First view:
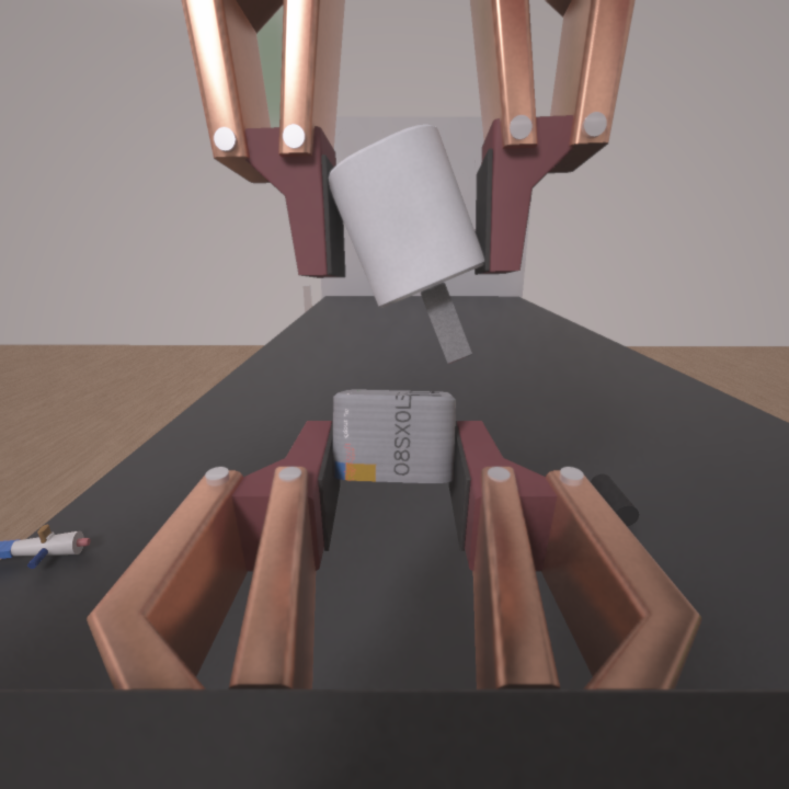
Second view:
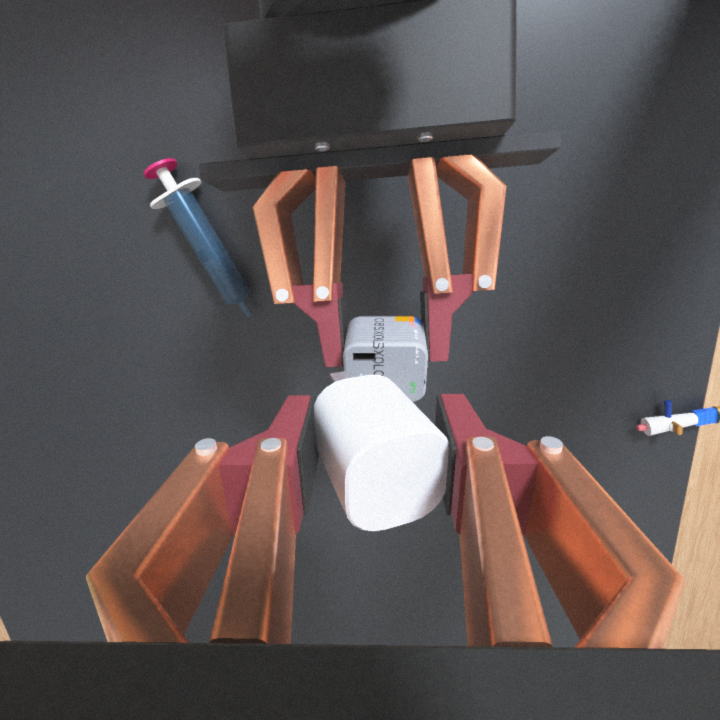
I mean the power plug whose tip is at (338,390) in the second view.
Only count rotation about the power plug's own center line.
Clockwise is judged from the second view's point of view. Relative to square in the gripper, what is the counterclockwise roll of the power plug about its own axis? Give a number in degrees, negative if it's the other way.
-1
